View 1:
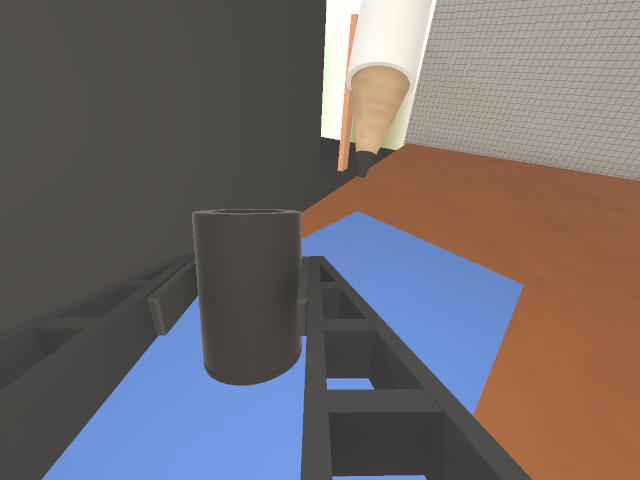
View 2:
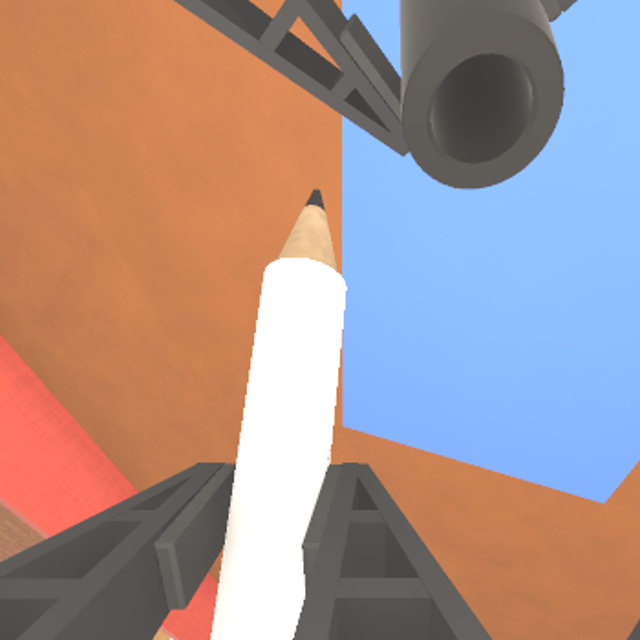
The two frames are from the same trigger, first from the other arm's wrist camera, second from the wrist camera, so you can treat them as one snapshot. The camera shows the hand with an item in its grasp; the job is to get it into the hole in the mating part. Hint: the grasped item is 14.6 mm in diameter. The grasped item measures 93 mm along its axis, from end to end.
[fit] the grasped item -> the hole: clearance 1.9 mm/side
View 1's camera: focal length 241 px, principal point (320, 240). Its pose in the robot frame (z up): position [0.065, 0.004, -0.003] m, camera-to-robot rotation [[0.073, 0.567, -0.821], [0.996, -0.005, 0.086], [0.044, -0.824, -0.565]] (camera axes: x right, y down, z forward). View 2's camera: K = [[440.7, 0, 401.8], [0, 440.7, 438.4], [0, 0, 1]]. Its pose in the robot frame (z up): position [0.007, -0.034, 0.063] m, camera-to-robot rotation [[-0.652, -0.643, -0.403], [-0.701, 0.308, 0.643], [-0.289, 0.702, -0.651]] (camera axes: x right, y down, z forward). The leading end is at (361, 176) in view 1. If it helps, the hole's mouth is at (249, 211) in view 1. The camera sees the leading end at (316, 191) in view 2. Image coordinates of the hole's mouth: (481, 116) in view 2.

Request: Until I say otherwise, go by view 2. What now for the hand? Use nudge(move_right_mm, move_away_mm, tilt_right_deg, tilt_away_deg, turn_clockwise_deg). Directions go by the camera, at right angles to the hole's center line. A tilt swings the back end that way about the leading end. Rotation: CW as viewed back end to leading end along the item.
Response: nudge(31.0, -8.2, 4, -11, 0)
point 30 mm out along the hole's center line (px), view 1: (245, 96)
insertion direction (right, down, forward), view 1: [-0.01, 0.99, 0.17]
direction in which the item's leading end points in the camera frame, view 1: [-0.19, 0.98, 0.06]
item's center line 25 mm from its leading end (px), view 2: (302, 309)
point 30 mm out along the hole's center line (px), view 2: (498, 233)
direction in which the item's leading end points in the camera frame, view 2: [0.05, -0.97, 0.24]
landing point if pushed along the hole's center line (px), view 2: (319, 163)
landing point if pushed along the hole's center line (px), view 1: (360, 215)

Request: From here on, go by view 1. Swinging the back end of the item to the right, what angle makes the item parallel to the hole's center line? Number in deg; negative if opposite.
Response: -11

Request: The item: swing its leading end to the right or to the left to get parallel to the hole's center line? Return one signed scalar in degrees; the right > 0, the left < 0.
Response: 11
